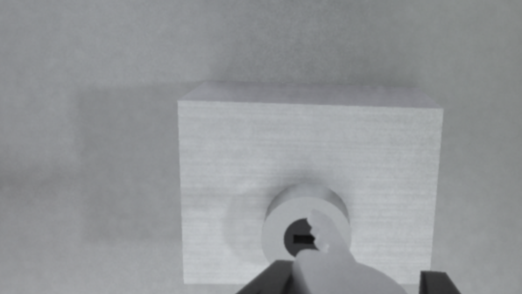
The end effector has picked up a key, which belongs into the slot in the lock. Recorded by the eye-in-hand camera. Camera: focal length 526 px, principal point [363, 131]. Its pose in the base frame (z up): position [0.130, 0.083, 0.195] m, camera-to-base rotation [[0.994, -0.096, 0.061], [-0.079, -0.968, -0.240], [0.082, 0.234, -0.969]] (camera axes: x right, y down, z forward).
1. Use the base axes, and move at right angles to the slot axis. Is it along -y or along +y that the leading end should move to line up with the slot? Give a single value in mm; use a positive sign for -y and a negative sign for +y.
+12.2

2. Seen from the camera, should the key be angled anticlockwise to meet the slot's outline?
Yes

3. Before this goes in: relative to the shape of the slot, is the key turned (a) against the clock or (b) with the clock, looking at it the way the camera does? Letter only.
b

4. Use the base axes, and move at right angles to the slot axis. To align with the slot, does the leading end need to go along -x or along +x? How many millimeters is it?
3.8 mm -x

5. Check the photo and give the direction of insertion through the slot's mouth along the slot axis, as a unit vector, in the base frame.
[0.00, 0.00, -1.00]

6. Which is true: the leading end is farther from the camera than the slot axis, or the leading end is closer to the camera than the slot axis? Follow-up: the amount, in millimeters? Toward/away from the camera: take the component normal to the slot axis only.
12.6 mm closer

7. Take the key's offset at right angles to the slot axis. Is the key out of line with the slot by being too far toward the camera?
Yes

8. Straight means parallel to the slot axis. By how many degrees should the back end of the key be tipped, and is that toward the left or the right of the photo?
12°, toward the left.

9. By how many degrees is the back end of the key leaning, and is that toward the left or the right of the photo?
12°, toward the right.

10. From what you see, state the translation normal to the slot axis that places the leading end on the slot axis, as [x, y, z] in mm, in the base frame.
[-3.8, -12.2, 0.0]

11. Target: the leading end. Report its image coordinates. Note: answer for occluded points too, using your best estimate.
[315, 213]

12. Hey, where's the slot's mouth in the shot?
[306, 239]

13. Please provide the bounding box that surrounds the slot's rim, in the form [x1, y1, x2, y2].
[292, 234, 320, 243]

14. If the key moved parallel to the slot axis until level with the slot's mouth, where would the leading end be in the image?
[315, 198]

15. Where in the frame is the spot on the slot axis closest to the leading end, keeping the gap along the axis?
[305, 257]

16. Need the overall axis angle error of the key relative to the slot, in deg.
12
